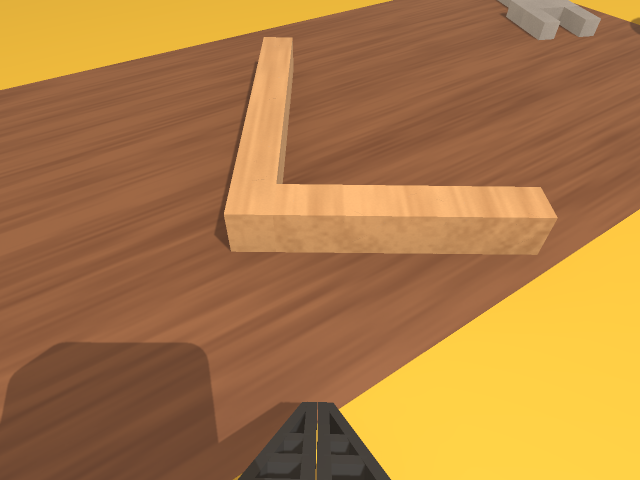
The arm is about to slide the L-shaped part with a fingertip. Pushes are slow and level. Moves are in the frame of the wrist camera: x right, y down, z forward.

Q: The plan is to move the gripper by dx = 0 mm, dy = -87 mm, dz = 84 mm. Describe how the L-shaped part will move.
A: It slides along with almost no turn.
